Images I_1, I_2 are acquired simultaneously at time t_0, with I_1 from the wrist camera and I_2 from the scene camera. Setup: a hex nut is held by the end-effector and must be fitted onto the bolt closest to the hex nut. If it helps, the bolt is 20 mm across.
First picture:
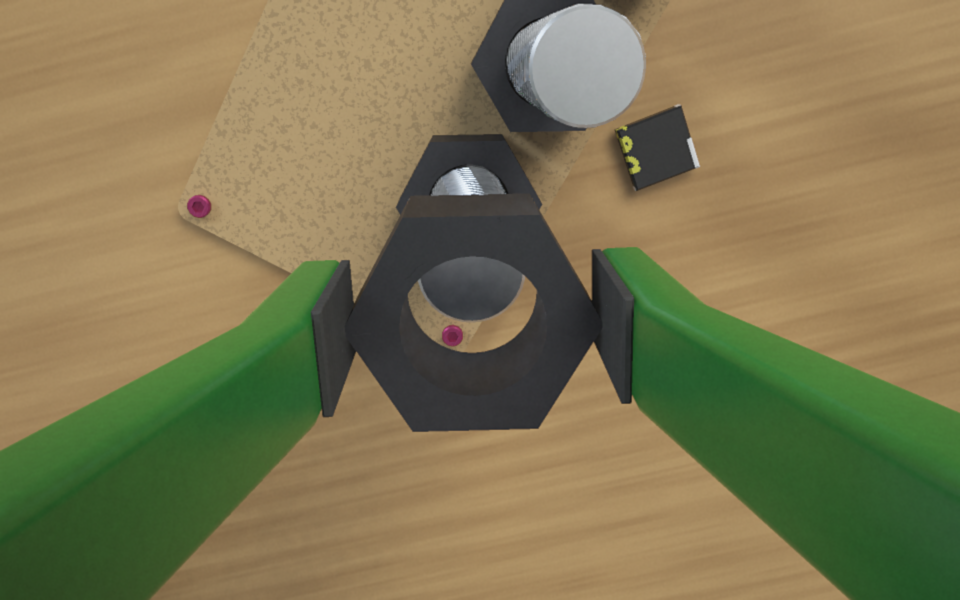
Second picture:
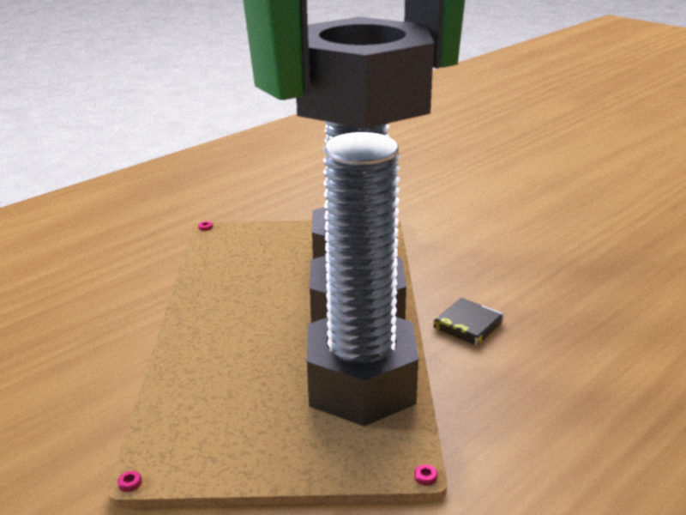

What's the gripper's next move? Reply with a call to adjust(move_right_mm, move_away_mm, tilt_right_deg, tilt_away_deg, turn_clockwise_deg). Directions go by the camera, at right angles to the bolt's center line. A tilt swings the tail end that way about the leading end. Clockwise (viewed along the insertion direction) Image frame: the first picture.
adjust(0.0, -0.3, 0, 0, 0)
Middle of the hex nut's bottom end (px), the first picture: (472, 292)
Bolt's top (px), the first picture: (471, 272)
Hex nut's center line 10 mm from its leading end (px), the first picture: (472, 312)
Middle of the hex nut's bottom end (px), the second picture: (362, 103)
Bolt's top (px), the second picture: (361, 145)
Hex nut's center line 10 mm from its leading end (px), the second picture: (362, 63)
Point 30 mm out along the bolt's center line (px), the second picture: (361, 26)
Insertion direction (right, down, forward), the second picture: [0.01, 0.87, 0.50]
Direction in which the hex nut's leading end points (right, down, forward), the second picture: [0.01, 0.87, 0.50]
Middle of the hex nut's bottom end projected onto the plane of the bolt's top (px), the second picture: (362, 145)
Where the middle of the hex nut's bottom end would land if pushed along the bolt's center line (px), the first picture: (471, 273)
